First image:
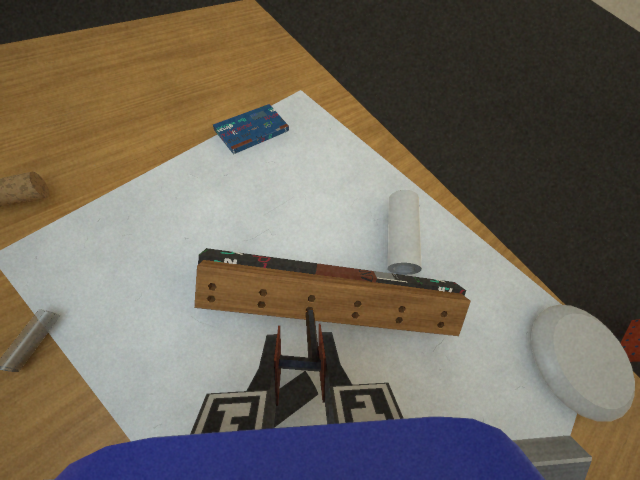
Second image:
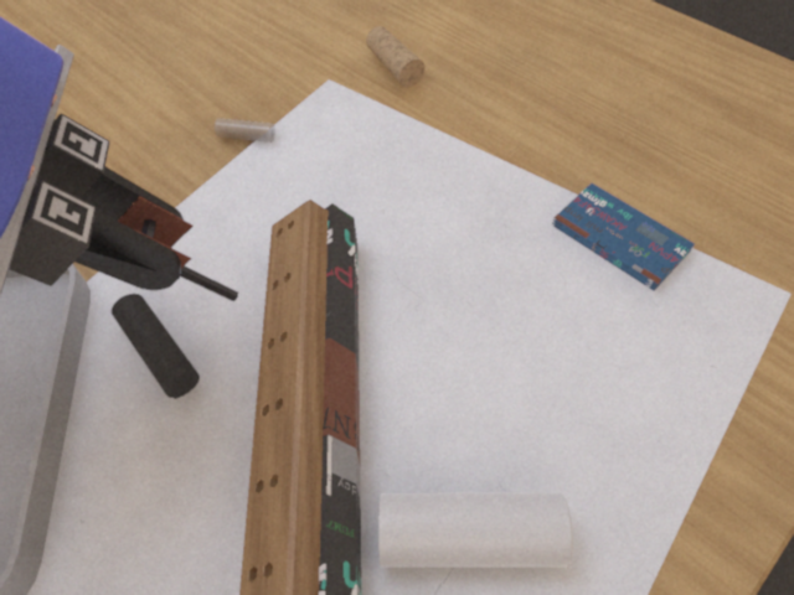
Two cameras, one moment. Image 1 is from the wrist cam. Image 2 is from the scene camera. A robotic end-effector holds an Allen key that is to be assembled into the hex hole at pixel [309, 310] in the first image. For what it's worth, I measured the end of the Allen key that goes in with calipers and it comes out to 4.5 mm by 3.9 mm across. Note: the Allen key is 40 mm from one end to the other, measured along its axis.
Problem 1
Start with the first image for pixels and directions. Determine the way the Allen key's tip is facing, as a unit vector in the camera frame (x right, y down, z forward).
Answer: [-0.10, -0.26, 0.96]
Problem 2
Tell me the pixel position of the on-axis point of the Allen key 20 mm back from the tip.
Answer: [312, 336]
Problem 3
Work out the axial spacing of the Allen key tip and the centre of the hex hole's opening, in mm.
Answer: 27.7 mm
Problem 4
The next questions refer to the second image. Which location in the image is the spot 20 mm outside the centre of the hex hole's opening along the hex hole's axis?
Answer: [229, 325]
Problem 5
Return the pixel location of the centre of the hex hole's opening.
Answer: [270, 343]
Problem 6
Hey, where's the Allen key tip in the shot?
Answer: [235, 296]
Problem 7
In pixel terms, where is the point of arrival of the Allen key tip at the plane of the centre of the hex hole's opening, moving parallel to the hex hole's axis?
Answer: [292, 324]
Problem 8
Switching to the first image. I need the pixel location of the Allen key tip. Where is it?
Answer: [309, 313]
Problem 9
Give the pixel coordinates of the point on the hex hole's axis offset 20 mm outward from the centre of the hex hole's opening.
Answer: [311, 328]
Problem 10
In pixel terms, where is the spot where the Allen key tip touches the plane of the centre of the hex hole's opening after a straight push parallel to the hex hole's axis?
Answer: [307, 289]
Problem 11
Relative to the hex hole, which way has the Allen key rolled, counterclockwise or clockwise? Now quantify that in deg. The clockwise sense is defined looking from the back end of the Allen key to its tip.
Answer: Unclear from this view: somewhere between 25.0 deg clockwise and 7.0 deg counterclockwise. I'd look again from closer, or from another side.
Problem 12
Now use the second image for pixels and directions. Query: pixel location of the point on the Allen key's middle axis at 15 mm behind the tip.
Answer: [200, 280]
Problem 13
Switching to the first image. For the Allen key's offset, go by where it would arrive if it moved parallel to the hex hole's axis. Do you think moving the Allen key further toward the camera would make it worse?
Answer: Yes
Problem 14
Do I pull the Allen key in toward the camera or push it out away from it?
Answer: Push it out away from the camera, 13.9 mm.
